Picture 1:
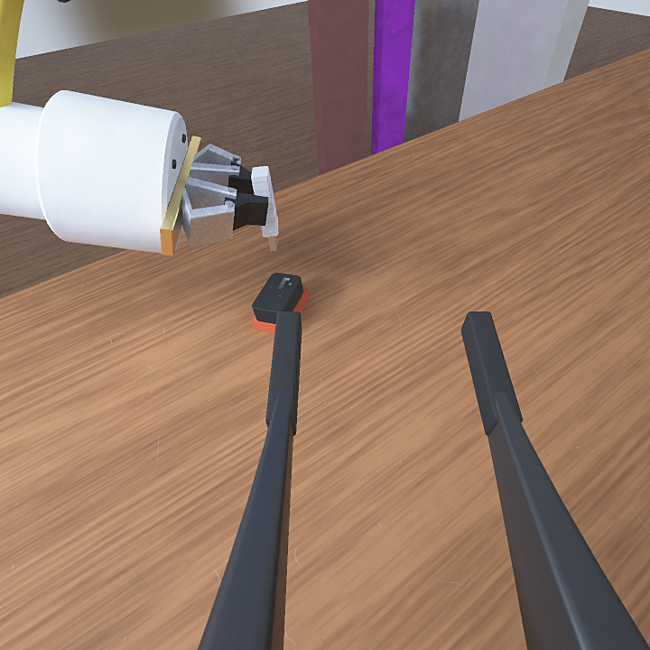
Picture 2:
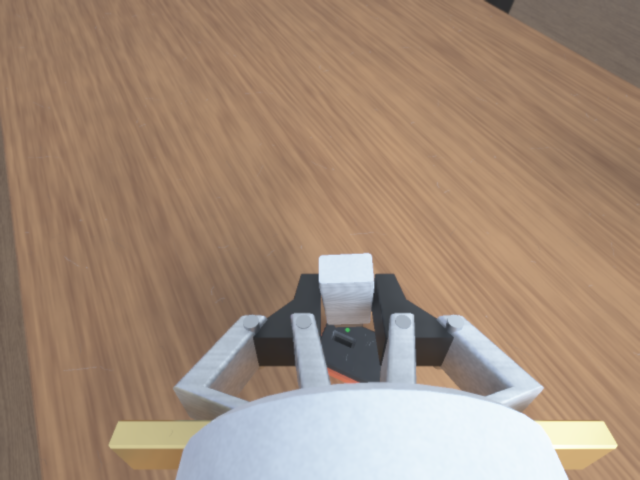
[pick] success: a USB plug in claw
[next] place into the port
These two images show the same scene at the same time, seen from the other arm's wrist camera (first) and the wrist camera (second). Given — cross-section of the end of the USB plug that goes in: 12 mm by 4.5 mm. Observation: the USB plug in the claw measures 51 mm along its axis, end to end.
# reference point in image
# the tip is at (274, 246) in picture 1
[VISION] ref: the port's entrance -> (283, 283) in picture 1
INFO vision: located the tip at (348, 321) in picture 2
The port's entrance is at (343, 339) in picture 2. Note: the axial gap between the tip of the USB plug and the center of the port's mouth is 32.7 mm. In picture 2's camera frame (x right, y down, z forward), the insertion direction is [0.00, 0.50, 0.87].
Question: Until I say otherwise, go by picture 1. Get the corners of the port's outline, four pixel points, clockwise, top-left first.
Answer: (283, 277), (290, 278), (283, 289), (277, 288)

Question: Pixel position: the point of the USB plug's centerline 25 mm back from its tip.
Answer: (267, 212)

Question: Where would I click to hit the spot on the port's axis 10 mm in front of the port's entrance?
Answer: (280, 272)

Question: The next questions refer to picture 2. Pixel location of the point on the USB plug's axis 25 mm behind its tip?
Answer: (347, 300)

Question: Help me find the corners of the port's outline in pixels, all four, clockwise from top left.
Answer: (334, 330), (356, 339), (353, 349), (330, 339)

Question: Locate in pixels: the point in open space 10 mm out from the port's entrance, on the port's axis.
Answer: (345, 334)

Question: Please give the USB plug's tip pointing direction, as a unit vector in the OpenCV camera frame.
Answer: [0.09, 0.53, 0.84]

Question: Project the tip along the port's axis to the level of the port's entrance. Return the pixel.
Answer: (343, 339)

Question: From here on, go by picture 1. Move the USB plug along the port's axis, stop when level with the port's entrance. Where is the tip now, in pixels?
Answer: (283, 283)

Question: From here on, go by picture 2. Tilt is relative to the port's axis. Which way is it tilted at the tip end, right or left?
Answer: right

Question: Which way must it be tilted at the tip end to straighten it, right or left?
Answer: left

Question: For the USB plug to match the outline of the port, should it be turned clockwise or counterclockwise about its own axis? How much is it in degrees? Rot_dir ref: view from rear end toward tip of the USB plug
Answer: 24 degrees clockwise

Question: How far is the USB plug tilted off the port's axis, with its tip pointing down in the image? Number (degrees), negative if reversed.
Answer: 2

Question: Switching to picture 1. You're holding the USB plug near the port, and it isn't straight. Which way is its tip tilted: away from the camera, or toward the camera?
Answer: toward

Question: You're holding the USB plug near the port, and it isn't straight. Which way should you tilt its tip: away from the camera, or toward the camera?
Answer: away

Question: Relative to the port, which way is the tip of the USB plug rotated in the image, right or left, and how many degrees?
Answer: Left, 3 degrees
